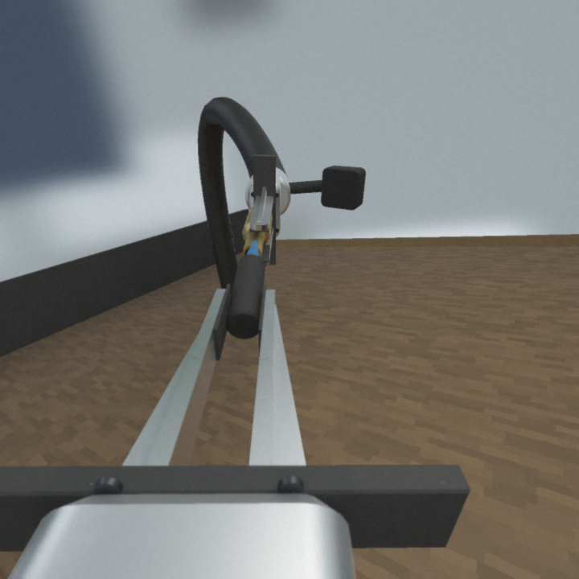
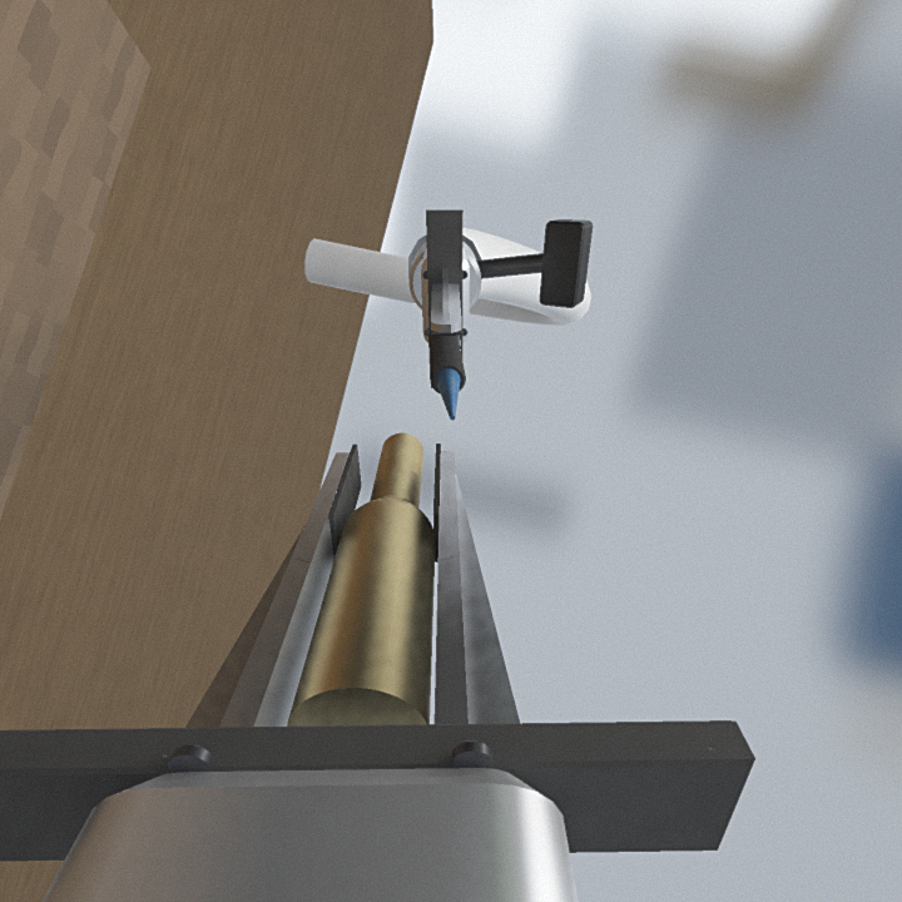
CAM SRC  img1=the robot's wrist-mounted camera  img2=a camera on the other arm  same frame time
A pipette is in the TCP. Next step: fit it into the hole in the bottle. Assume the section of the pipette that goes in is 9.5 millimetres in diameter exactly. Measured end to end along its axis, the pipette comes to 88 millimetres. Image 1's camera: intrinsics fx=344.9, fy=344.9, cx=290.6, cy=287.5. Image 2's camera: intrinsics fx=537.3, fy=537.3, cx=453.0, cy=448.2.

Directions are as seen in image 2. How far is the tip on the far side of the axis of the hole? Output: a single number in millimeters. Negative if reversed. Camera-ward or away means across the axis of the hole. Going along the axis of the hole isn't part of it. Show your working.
Image 2: tip at (452,417), hole at (402,451)
Image 1: tip at (254,241), hole at (251,254)
Let g be the gap along the axis, d the offset away from image 2's camera, and s the offset to the right in image 2
s ≈ 15.2 mm
In image 2 it looks 13.8 mm out along the axis: 0.48 g - 0.88 d + 0.08 s = 13.8
In image 1 it looks -8.3 mm out along the axis: 0.38 g + 0.29 d - 0.88 s = -8.3
Solving: g = 17.1 mm, d = -5.0 mm
Answer: -5.0
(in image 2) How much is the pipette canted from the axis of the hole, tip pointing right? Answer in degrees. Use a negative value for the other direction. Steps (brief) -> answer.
Tip at (452,417)
50 mm back along its center line: (446,365)
If it were straight, that would be at (451,368)
The difference has a component of 5.3 px left
At about 2.39 px/mm, that's 5.3 / 2.39 = 2.2 mm
Its back end leans asin(2.2 / 50) = 3° that way, so its tip points right
Answer: +3
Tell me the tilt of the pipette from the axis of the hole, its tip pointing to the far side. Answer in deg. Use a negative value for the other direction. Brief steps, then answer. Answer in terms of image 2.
Tip at (452,417)
50 mm back along its center line: (446,365)
If it were straight, that would be at (451,368)
The difference has a component of 2.2 px to the near side
At about 2.29 px/mm, that's 2.2 / 2.29 = 1.0 mm
Its back end leans asin(1.0 / 50) = 1° that way, so its tip points to the far side
Answer: +1
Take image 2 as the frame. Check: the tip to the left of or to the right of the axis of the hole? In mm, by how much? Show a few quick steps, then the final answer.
Tip at (452,417), hole at (402,451)
Gap along the axis ≈ 17.2 mm
Pushed straight in, it lands at (453,440)
Its miss has a component of 49.4 px right
Scale that way ≈ 3.24 px/mm
Offset = 49.4 / 3.24 = 15.2 mm
Answer: right, 15.2 mm
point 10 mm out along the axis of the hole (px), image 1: (250,260)
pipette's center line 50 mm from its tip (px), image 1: (249,280)
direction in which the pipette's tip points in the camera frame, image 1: [-0.04, -0.50, 0.87]
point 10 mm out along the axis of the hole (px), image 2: (405,437)
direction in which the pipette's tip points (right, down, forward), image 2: [0.05, 0.48, -0.87]
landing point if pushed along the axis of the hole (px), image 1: (256,232)
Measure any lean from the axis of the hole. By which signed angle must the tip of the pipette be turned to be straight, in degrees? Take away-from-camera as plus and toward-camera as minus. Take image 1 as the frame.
+2°
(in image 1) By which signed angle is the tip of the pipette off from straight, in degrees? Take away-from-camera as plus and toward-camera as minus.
-2°
